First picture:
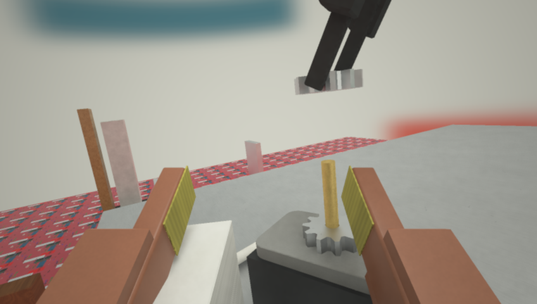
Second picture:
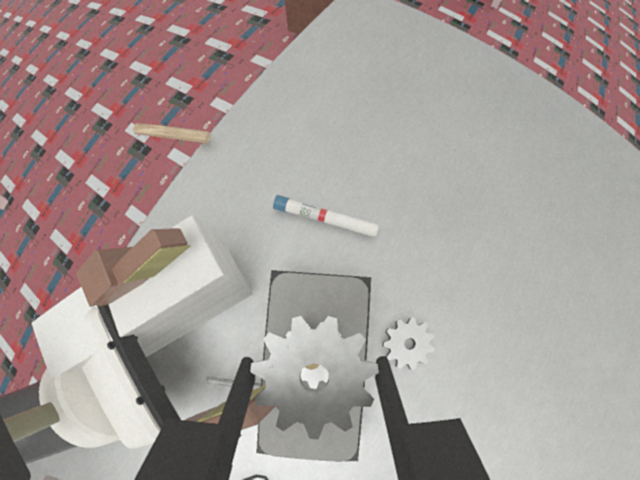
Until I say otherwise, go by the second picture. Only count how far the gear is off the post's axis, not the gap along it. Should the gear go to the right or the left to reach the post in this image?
The left
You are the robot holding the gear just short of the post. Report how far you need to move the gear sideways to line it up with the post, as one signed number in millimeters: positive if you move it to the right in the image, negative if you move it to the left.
-2 mm
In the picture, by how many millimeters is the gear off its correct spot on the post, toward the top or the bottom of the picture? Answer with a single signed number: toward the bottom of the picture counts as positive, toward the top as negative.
+2 mm
